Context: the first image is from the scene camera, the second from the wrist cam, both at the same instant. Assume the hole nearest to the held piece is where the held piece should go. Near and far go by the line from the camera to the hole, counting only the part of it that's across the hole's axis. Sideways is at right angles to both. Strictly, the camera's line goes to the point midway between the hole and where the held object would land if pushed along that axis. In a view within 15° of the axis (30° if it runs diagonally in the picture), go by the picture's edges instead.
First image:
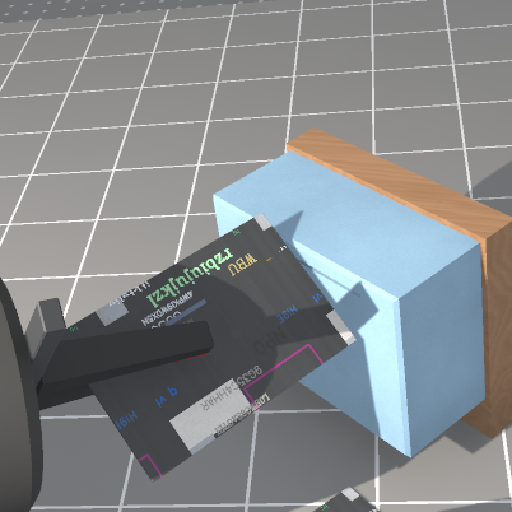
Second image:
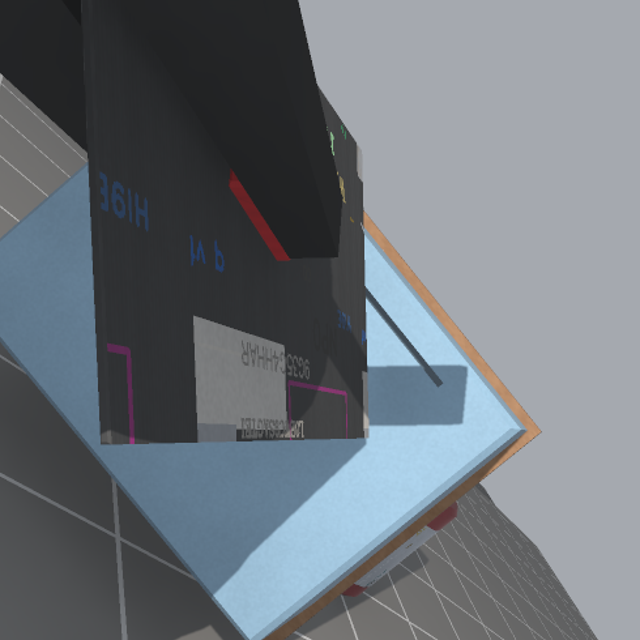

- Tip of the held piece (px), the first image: [308, 275]
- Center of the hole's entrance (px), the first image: [304, 263]
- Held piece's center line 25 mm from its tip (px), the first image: [253, 310]
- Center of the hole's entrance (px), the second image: [352, 275]
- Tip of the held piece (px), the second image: [363, 296]
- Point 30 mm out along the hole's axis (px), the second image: [301, 235]
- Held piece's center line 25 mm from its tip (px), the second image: [324, 267]
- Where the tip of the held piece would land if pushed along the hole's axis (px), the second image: [367, 299]
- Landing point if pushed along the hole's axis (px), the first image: [314, 271]
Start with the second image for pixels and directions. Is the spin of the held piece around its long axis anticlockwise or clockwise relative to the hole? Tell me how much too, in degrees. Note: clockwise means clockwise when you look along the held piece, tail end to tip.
38° clockwise
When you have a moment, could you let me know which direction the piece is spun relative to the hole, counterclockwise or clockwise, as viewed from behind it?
Clockwise
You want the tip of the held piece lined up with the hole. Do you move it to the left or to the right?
Left
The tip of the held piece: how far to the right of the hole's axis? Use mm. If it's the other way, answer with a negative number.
3
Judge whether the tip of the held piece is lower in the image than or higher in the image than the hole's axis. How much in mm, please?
4 mm lower
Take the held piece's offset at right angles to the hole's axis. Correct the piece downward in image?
No
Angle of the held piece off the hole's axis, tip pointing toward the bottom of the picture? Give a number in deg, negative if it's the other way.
0
